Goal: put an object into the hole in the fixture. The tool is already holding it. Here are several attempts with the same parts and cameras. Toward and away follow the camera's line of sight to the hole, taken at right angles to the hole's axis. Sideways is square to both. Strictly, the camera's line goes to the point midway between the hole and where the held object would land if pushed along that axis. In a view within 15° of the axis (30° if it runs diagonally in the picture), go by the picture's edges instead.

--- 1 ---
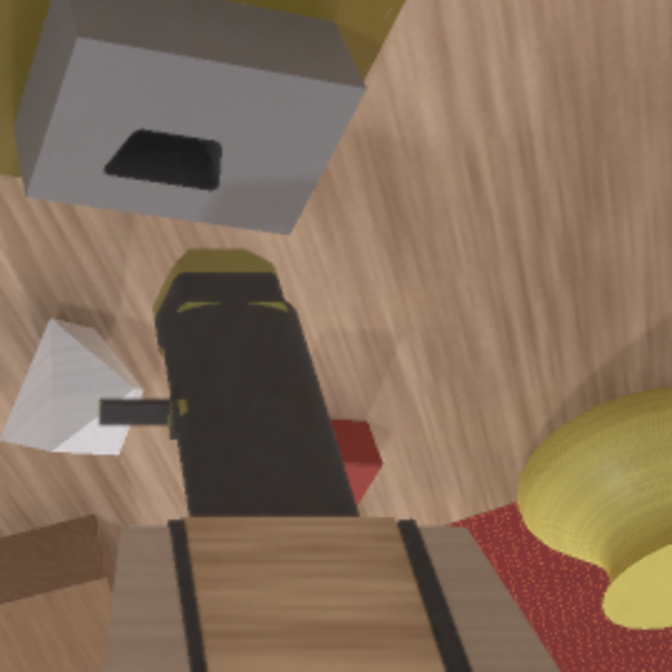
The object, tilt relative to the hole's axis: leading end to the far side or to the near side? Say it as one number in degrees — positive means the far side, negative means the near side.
11
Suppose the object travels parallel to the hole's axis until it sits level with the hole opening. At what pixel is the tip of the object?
(188, 175)

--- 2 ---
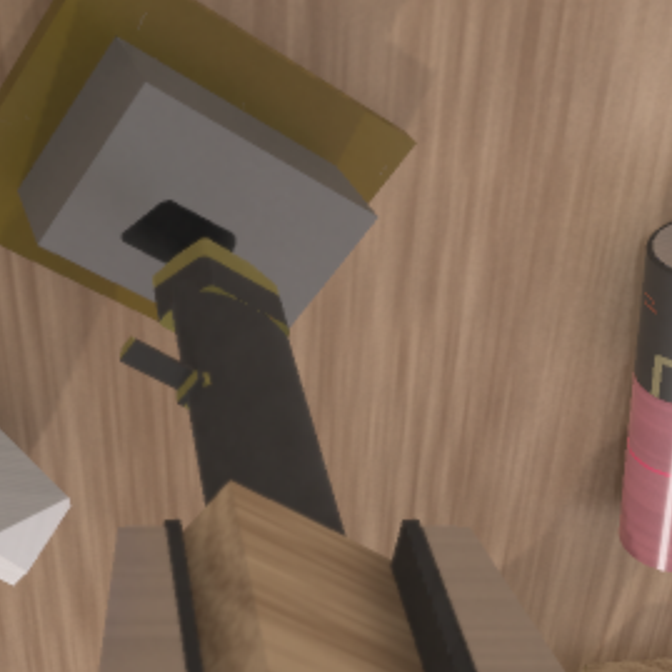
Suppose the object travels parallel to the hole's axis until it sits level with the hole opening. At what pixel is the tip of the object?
(197, 232)

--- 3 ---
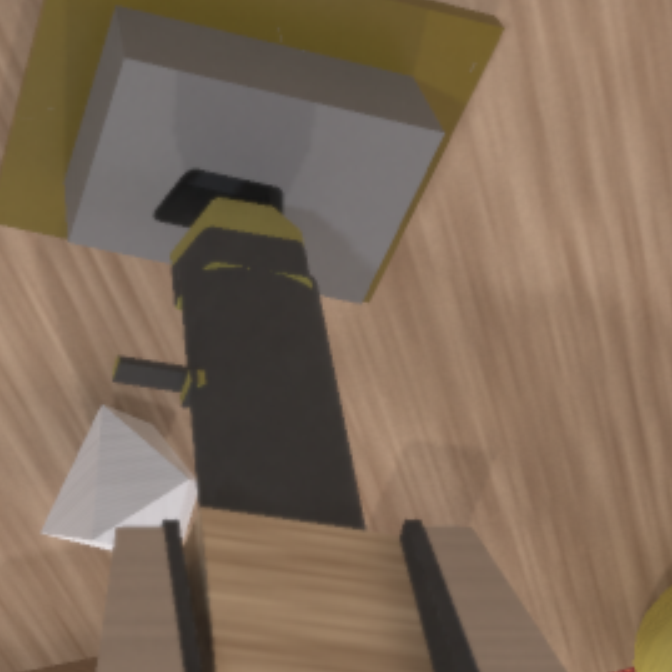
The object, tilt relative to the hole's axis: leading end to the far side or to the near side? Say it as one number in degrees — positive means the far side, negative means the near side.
-6
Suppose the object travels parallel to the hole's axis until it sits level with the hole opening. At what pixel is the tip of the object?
(238, 213)

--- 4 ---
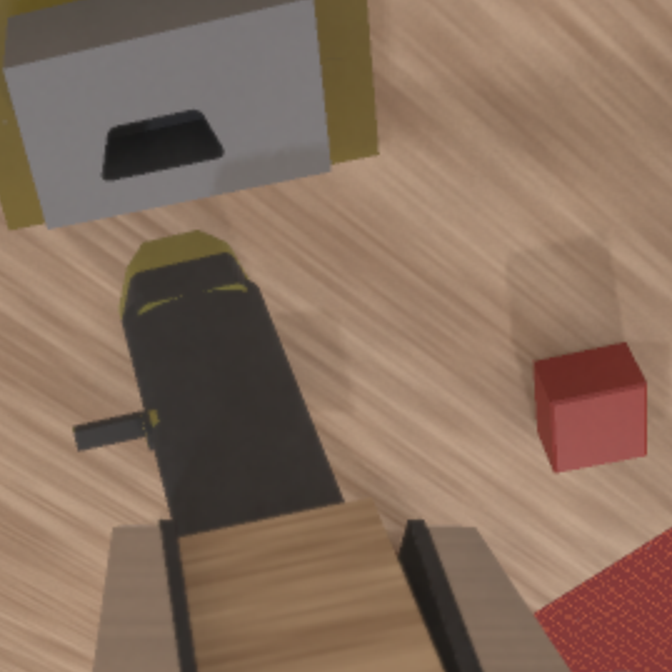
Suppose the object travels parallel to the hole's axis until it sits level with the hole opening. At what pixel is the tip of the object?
(165, 175)

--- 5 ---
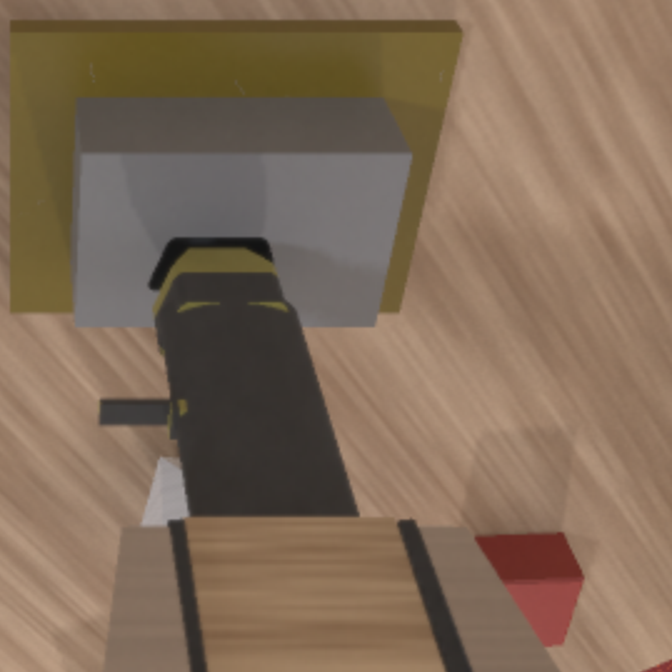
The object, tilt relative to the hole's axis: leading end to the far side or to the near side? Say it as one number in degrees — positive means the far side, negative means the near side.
0
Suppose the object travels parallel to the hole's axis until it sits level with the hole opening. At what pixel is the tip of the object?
(215, 264)
